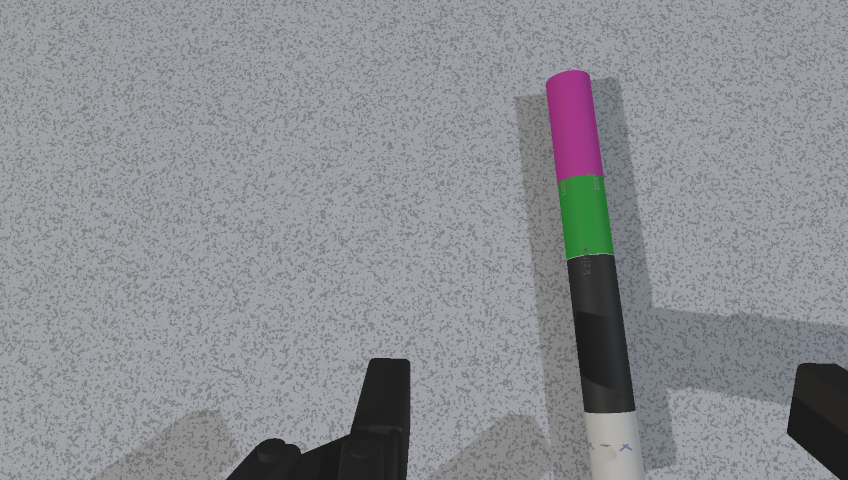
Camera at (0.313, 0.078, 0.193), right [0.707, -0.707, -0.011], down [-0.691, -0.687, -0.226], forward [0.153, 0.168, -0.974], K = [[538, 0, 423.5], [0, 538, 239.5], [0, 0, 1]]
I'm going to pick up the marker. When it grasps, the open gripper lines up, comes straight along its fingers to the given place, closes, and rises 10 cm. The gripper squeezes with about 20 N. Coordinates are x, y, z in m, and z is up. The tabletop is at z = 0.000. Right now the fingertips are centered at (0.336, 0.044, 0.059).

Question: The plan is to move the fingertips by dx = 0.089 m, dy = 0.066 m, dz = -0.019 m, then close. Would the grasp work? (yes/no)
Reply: no

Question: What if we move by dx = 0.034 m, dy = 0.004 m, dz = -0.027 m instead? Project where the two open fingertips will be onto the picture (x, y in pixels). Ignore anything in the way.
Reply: (485, 297) and (789, 300)

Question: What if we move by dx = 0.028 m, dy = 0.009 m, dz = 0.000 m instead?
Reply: (466, 286) and (830, 290)

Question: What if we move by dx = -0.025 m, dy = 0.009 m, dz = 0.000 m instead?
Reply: (305, 445) and (691, 450)

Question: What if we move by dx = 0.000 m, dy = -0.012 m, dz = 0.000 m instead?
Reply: (446, 431) and (832, 437)
